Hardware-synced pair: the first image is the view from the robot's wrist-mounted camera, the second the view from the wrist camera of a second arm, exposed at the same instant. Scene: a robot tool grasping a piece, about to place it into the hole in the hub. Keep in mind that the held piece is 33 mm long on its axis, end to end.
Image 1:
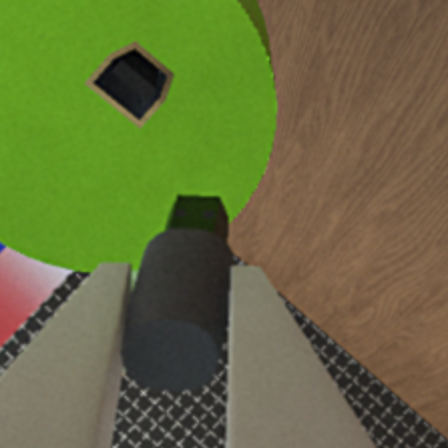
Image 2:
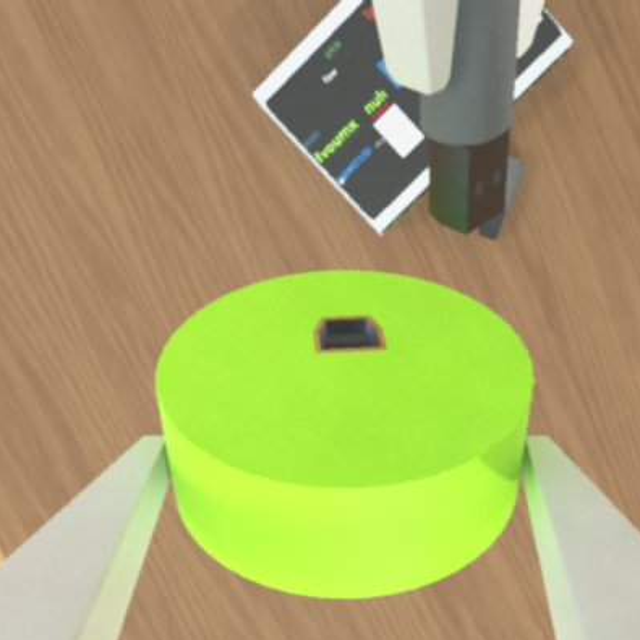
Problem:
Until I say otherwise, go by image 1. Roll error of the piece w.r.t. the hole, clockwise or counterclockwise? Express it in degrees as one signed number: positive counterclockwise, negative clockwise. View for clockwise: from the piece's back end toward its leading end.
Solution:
41
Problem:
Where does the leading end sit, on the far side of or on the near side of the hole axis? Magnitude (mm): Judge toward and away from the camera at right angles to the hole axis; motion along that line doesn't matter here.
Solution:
far side, 11.0 mm
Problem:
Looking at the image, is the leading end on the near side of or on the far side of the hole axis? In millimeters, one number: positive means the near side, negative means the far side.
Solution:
-11.0
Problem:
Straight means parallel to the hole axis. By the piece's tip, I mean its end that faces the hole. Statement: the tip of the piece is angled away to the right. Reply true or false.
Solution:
true
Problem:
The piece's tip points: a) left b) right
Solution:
b
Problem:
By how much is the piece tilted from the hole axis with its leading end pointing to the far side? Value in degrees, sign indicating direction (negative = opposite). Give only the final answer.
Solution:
-1
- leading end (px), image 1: (198, 219)
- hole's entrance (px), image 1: (133, 82)
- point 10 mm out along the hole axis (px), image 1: (129, 107)
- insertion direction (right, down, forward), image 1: [0.00, -0.54, 0.84]
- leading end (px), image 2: (463, 214)
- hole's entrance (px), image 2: (348, 333)
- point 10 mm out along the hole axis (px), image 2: (347, 272)
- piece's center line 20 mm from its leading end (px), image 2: (468, 58)
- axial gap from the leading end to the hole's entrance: 19.2 mm
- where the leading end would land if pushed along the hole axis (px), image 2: (453, 339)
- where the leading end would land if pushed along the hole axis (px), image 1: (200, 161)
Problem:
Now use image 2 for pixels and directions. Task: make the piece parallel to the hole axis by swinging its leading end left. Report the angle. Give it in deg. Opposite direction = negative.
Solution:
3
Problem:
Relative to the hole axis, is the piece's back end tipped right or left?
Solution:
left
